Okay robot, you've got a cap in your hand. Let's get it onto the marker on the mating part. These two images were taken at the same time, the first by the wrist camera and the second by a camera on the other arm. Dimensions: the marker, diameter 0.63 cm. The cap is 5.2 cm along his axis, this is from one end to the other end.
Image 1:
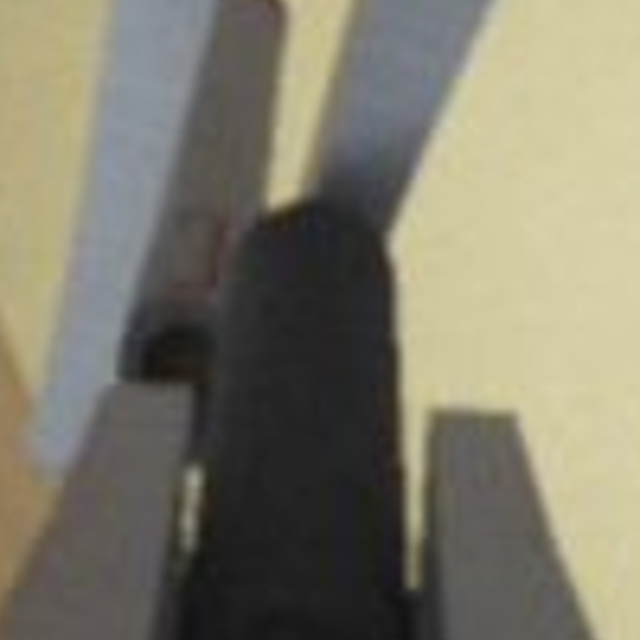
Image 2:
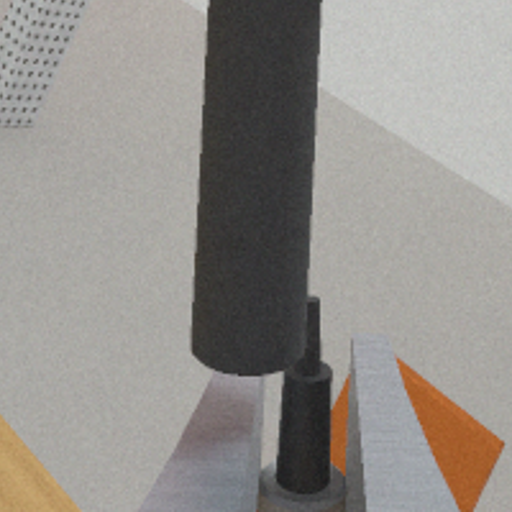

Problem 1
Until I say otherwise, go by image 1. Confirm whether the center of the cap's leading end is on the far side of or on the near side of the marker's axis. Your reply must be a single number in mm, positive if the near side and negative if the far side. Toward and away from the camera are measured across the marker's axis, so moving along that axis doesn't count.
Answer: 15.6
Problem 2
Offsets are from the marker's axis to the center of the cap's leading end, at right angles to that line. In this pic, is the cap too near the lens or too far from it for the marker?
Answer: Too near
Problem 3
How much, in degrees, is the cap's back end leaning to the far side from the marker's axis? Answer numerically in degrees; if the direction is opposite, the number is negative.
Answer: 0.0
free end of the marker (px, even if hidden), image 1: (157, 492)
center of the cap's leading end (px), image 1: (313, 281)
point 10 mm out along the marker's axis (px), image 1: (143, 567)
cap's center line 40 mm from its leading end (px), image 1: (298, 593)
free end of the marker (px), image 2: (311, 298)
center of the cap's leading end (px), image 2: (247, 349)
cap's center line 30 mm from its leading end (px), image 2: (263, 42)
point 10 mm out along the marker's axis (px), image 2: (315, 211)
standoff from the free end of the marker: 1.5 mm
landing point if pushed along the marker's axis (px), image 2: (247, 365)
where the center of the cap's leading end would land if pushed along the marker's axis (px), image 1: (313, 273)
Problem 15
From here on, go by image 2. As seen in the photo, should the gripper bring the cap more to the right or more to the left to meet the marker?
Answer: It should bring it more to the right.
